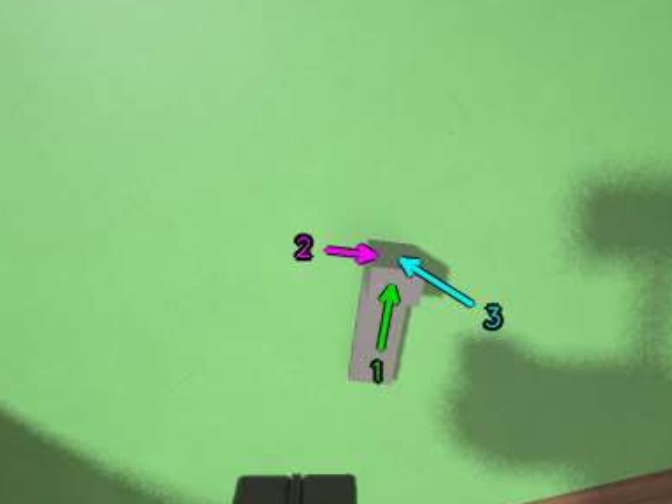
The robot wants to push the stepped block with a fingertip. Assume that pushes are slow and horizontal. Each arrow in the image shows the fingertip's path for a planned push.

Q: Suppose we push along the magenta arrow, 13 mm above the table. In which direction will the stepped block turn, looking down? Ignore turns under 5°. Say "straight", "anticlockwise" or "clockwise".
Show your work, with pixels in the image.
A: The push goes from (328, 250) to (373, 255).
In the image, it goes mostly right.
The center of mass is at (384, 300).
The push's line passes above the center of mass.
Pushing right, above the center of mass, turns it clockwise.
Answer: clockwise
